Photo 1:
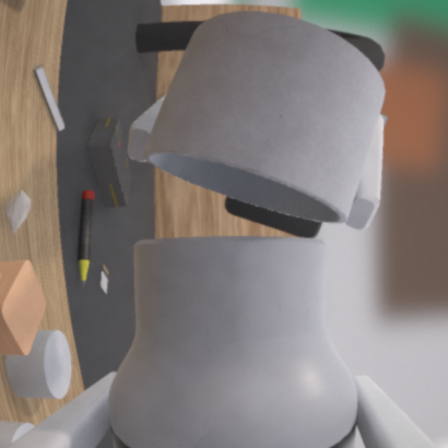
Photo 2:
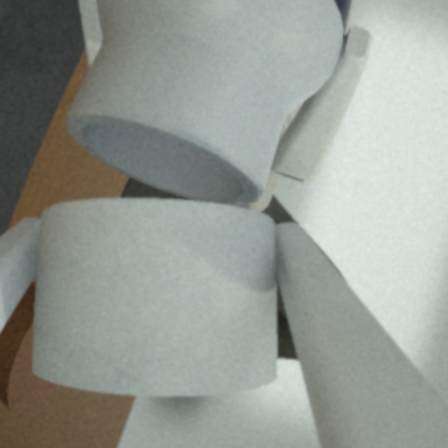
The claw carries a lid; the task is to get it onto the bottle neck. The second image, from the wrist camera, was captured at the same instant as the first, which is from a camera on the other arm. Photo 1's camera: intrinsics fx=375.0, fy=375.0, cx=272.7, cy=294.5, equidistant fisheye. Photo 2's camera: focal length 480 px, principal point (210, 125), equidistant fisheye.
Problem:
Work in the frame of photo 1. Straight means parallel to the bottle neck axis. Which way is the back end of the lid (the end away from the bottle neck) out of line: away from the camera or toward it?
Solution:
Toward it
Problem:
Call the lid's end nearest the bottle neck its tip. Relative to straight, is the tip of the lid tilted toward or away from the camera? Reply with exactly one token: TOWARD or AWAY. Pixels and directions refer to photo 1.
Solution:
AWAY
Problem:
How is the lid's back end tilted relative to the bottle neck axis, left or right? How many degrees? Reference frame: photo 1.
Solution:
right, 18 degrees
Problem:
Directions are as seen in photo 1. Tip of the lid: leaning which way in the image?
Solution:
Left
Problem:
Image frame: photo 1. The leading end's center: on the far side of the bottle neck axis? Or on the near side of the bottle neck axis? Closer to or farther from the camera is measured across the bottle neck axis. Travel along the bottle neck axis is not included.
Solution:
near side
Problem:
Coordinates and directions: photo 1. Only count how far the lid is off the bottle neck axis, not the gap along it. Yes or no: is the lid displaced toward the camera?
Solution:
Yes
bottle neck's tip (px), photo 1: (230, 240)
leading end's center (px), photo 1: (244, 189)
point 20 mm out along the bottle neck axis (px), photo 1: (230, 152)
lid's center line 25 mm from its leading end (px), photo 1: (280, 89)
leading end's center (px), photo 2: (157, 224)
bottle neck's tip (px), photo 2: (160, 165)
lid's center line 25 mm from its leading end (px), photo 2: (154, 351)
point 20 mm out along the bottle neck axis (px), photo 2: (124, 260)
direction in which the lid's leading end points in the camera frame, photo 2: [0.01, -0.93, 0.37]
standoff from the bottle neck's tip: 11 mm
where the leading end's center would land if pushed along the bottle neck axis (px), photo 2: (176, 174)
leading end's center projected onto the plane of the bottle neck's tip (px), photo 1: (244, 240)
